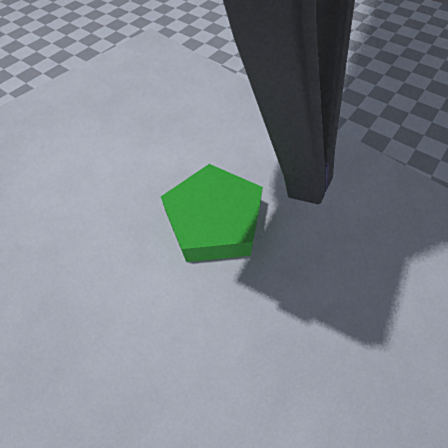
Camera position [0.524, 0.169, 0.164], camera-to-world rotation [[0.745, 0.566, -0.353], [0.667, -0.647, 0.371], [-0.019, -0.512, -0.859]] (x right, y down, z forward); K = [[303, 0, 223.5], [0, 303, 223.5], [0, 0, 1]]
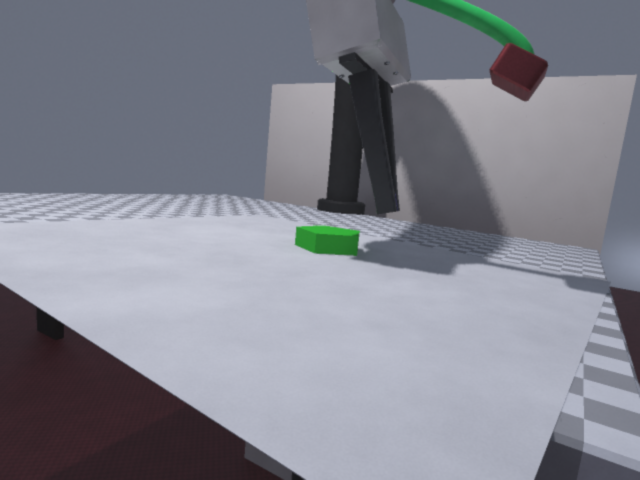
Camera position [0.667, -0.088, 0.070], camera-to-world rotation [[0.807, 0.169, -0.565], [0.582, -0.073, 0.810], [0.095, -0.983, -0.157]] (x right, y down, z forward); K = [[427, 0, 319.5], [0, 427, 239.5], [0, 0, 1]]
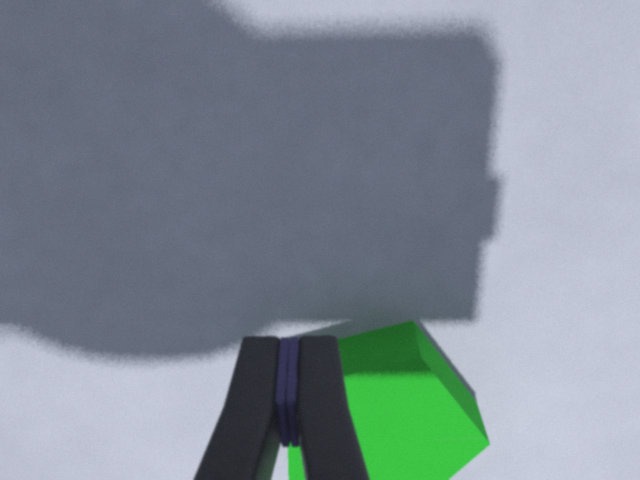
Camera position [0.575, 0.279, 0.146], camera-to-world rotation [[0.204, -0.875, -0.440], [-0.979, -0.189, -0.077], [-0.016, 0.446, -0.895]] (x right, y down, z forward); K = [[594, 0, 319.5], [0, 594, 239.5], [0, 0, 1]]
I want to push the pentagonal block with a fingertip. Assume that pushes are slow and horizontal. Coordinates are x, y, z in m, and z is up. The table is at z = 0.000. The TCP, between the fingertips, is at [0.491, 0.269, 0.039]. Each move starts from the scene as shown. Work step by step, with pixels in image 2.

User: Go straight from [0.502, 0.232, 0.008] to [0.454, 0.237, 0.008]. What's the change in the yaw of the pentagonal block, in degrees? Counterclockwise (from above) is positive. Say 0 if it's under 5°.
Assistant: Center of mass: [330, 239]
Path: [376, 251] to [332, 240]
The line of the push goes through the center of mass.
That leaves almost no lever to turn it.
Answer: 0

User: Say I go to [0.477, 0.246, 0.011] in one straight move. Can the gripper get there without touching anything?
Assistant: Path of the gripper's tip: [388, 212] to [360, 241]
Height above the table: 0.039 m to 0.011 m
After 0.027 m, a finger hits the pentagonal block at [357, 234].
Answer: No.
